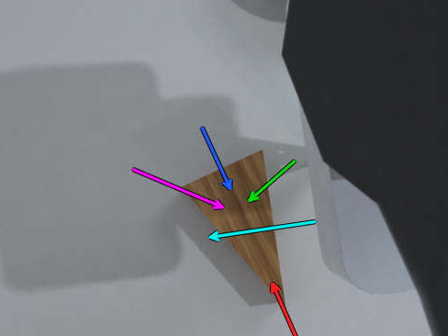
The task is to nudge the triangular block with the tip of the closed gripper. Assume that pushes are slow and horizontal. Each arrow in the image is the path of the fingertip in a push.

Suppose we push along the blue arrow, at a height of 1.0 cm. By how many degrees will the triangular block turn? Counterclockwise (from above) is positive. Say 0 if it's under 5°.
0
